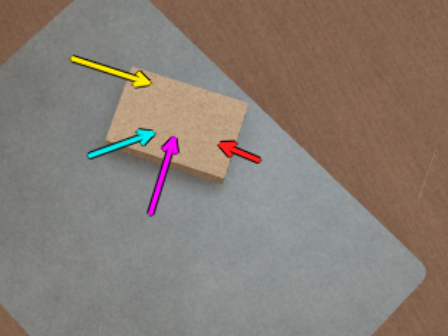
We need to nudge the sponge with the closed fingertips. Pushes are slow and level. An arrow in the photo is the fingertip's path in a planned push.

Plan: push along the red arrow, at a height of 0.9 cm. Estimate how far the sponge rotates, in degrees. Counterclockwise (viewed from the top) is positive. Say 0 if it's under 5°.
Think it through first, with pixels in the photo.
The push goes from [258, 160] to [221, 144].
In the photo, it goes mostly left.
The center of mass is at [177, 125].
The push's line passes through the center of mass.
Pushing left, through the center of mass, slides it with almost no turn.
Answer: 0
